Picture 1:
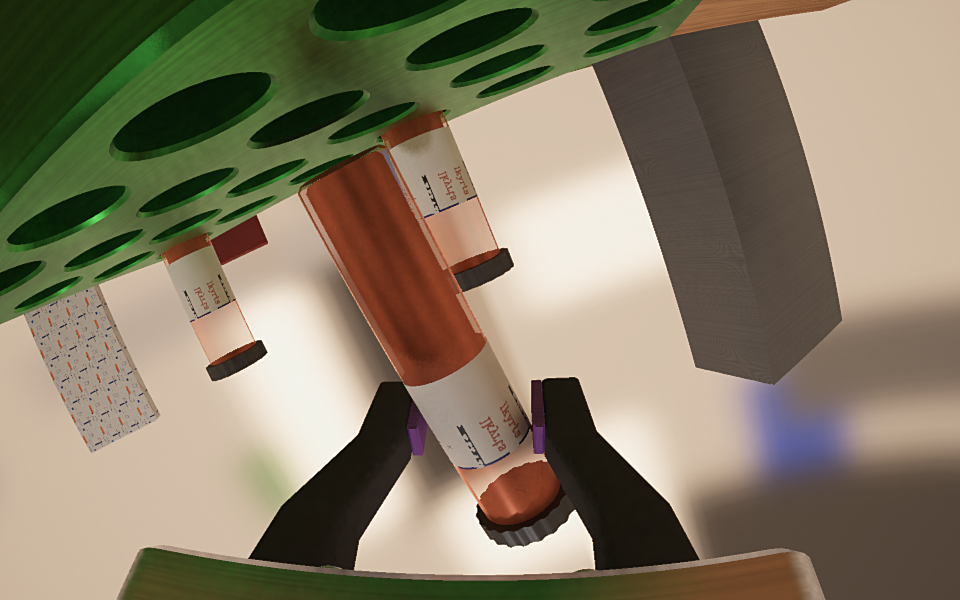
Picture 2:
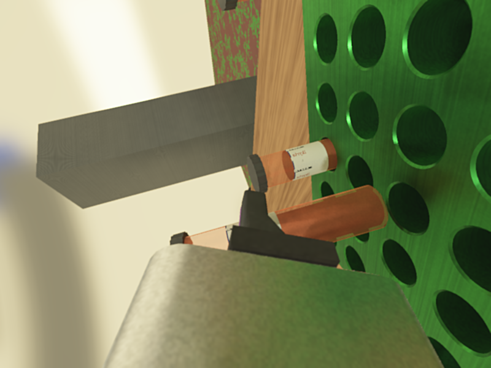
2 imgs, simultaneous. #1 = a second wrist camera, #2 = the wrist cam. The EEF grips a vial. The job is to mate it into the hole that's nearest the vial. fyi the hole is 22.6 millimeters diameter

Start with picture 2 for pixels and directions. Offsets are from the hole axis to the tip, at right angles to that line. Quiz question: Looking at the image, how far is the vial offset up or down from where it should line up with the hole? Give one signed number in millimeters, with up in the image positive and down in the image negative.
+4.9 mm
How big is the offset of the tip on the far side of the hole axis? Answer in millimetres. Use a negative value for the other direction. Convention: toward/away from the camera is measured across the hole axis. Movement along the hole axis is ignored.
4.4
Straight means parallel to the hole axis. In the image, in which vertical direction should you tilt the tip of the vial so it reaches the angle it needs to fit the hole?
Up
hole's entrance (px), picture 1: (308, 120)
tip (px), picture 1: (340, 165)
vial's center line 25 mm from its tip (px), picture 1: (399, 277)
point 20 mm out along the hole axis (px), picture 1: (349, 219)
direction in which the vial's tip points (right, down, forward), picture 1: [-0.44, -0.86, -0.28]
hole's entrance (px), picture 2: (405, 208)
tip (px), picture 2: (375, 205)
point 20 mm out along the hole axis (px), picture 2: (364, 222)
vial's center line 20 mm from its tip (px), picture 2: (333, 218)
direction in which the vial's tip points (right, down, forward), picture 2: [0.96, -0.27, 0.04]
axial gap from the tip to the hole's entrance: 9.5 mm
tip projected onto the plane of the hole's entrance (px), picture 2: (394, 199)
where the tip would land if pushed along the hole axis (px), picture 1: (322, 122)
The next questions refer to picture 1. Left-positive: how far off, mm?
-2.2 mm
